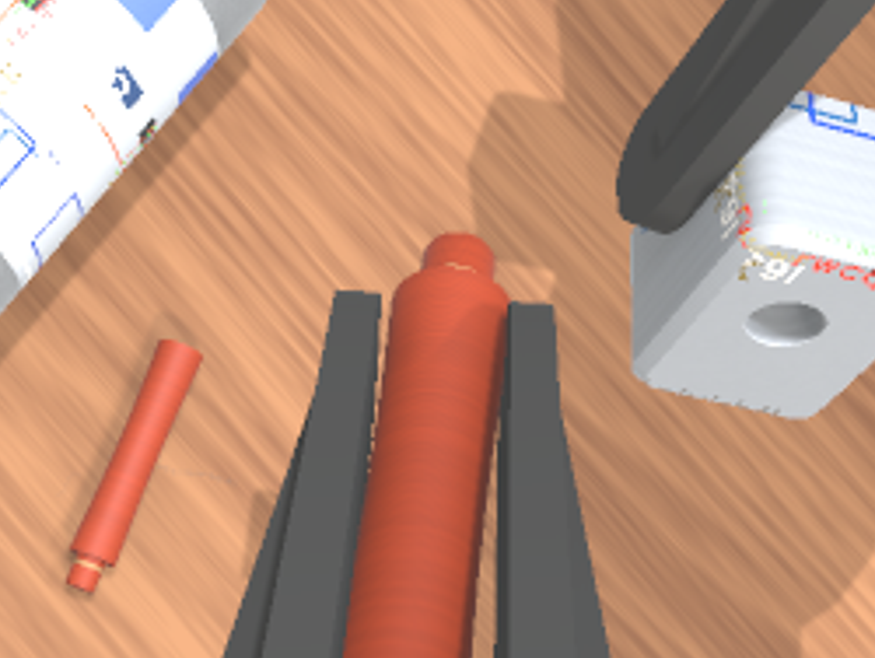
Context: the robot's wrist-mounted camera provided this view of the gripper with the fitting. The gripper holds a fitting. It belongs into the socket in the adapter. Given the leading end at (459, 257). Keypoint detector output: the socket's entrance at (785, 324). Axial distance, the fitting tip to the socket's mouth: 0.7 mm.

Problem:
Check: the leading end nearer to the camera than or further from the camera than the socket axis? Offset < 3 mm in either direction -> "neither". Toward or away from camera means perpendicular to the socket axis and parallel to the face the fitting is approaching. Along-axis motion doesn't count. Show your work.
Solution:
Leading end at (459, 257), socket at (785, 324)
Gap along the axis ≈ 0.7 mm
Pushed straight in, it lands at (460, 250)
Its miss has a component of 75.8 px nearer to the camera
Scale that way ≈ 6.57 px/mm
Offset = 75.8 / 6.57 = 11.5 mm
Final answer: Nearer
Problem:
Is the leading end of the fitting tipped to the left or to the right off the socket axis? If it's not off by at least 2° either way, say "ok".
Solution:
ok
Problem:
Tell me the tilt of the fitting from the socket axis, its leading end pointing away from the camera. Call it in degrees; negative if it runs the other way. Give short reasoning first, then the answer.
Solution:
If it were straight, the fitting would be seen about 56° from end-on
It's seen about 44° from end-on
Its rear end leans 56 - 44 = 12° nearer to the camera, so its leading end points further from the camera
Final answer: 12
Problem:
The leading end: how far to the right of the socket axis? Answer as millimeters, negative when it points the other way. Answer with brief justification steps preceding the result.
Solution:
Leading end at (459, 257), socket at (785, 324)
Gap along the axis ≈ 0.7 mm
Pushed straight in, it lands at (460, 250)
Its miss has a component of 324.9 px to the left
Scale that way ≈ 11.96 px/mm
Offset = 324.9 / 11.96 = 27.2 mm
Final answer: -27.2
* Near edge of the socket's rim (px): (788, 303)
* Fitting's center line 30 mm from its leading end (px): (417, 558)
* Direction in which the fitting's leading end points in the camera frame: [0.08, -0.68, 0.73]
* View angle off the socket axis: 58°
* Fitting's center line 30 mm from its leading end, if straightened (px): (437, 604)
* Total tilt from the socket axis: 12°
